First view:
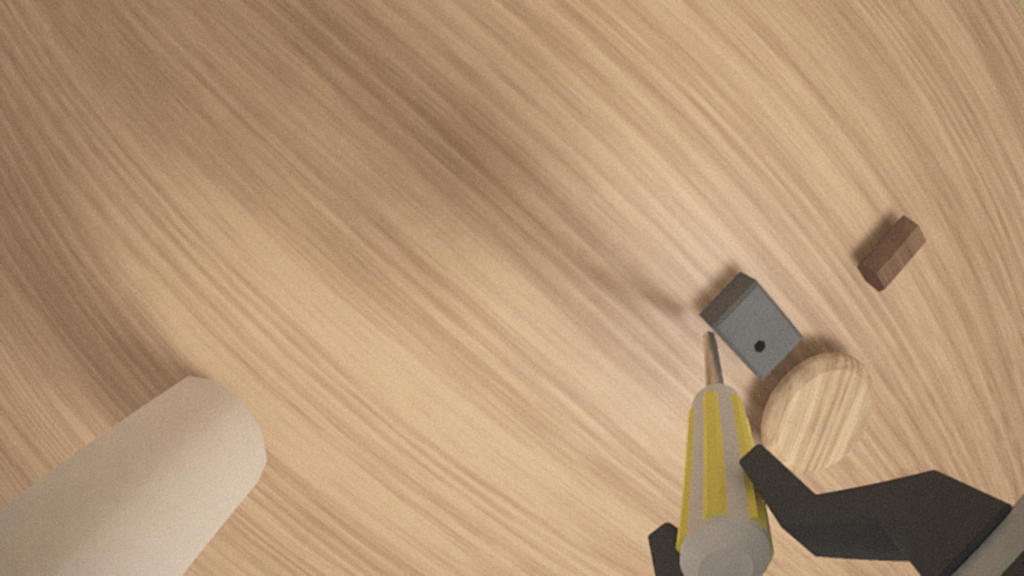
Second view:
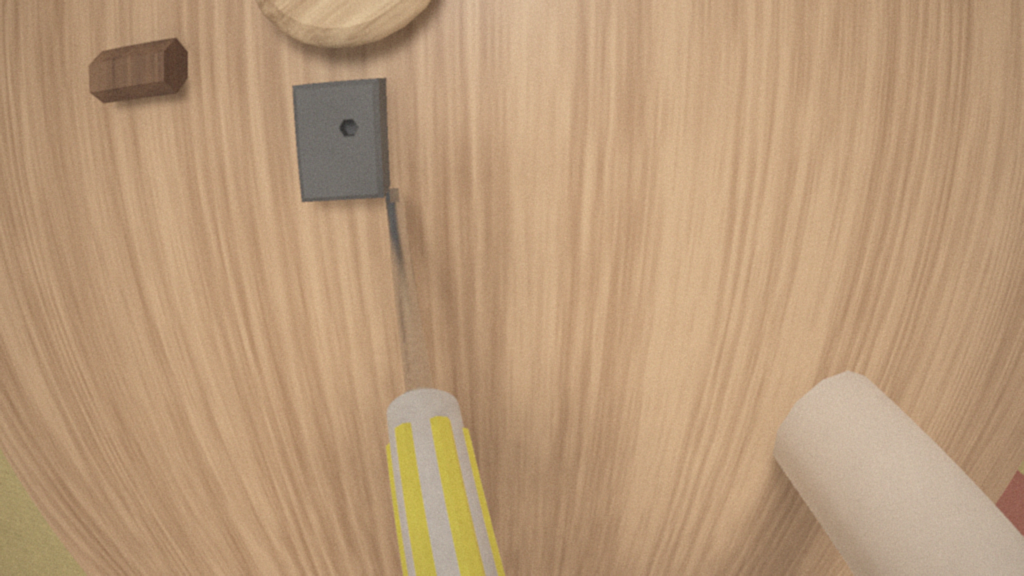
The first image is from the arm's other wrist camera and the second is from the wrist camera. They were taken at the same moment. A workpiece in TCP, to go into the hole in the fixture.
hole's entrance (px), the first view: (760, 346)
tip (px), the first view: (709, 337)
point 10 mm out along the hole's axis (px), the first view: (768, 353)
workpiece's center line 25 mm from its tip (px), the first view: (711, 351)
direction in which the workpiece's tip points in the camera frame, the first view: [0.35, -0.13, 0.93]
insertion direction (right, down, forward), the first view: [0.05, -0.22, 0.97]
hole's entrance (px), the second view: (348, 128)
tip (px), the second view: (394, 194)
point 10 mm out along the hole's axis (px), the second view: (342, 131)
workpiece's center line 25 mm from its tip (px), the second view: (398, 236)
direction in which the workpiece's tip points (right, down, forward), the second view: [-0.24, -0.63, 0.73]
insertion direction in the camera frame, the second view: [-0.11, -0.41, 0.90]
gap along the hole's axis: 0.9 mm
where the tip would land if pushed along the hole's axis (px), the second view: (394, 193)
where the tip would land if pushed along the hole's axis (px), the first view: (708, 336)
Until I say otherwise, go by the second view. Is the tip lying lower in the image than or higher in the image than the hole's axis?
lower
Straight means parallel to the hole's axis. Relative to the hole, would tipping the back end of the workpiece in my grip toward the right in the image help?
No
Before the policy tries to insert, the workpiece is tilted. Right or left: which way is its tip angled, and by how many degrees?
Left, 8 degrees
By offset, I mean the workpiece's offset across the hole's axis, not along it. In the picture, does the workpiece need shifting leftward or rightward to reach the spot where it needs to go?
It needs shifting leftward.
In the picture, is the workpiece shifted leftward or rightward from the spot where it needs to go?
It's shifted rightward.
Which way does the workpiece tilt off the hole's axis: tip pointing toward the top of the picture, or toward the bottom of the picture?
up
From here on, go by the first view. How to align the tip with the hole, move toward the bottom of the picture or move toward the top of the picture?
down
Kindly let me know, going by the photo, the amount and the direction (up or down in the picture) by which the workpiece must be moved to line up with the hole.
Down, 5.0 mm
